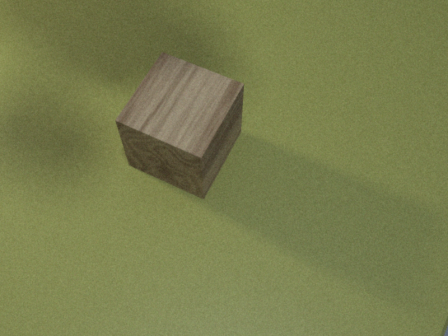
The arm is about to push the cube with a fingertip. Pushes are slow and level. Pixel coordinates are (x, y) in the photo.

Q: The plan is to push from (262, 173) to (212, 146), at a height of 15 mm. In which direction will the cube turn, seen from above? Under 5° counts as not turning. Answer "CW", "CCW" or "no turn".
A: no turn
